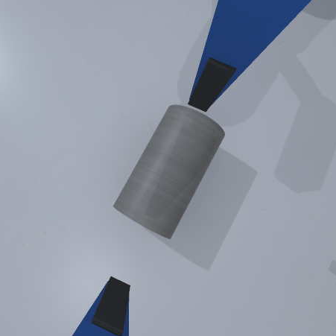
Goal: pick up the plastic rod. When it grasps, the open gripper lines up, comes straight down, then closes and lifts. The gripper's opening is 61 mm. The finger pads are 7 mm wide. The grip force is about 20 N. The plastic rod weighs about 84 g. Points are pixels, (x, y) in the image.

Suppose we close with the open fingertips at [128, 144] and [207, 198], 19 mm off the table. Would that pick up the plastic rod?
Yes.
